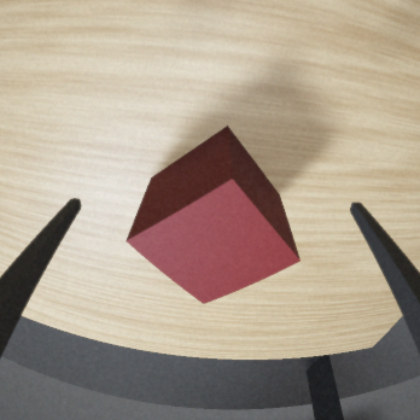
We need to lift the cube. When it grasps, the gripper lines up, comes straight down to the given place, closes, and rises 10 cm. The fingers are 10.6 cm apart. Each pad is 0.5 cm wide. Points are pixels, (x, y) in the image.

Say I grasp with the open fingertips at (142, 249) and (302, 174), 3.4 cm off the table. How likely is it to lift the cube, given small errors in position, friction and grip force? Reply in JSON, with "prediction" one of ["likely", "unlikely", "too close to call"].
{"prediction": "likely"}
